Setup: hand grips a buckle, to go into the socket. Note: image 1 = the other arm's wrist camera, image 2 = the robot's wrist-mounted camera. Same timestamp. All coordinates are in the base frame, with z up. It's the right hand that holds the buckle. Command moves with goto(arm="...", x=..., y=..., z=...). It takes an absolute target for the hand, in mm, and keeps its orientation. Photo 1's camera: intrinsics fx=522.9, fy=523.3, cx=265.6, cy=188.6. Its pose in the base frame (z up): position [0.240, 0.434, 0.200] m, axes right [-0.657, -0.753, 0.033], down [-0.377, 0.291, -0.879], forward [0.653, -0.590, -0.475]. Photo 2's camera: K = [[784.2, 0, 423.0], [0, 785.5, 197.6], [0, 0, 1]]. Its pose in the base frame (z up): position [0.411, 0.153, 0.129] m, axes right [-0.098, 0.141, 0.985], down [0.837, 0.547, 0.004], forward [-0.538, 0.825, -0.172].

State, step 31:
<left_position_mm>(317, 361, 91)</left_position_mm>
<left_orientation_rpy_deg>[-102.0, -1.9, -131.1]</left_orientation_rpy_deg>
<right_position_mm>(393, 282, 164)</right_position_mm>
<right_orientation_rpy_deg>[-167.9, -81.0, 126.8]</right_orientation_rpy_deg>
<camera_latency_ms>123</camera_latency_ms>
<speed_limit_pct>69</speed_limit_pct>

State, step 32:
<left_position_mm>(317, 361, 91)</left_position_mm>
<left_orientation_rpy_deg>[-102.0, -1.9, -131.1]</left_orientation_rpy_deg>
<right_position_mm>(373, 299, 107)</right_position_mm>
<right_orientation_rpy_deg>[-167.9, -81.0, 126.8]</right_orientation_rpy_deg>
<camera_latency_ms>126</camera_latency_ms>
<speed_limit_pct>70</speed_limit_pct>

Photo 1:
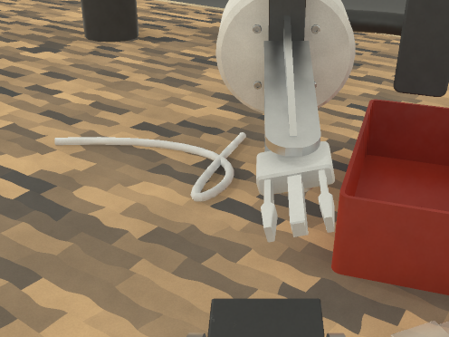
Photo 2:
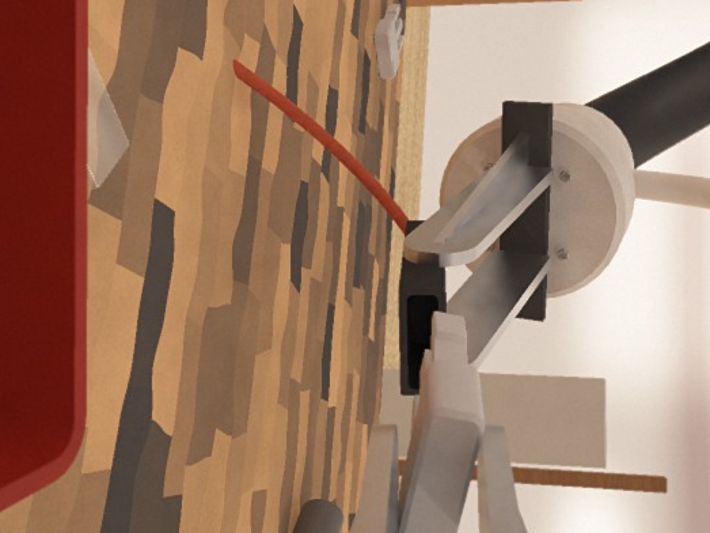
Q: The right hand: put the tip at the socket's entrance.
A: goto(arm="right", x=356, y=328, z=98)

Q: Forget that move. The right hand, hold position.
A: goto(arm="right", x=373, y=299, z=107)
